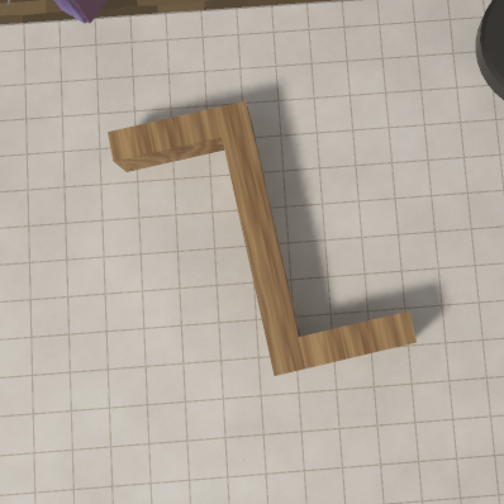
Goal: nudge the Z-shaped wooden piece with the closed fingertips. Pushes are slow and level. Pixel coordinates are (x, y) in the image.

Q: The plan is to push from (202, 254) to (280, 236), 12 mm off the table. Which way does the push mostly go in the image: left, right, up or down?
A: right

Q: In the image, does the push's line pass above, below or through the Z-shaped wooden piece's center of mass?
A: Through it

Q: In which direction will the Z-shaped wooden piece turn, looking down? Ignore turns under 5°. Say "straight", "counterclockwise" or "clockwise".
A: straight
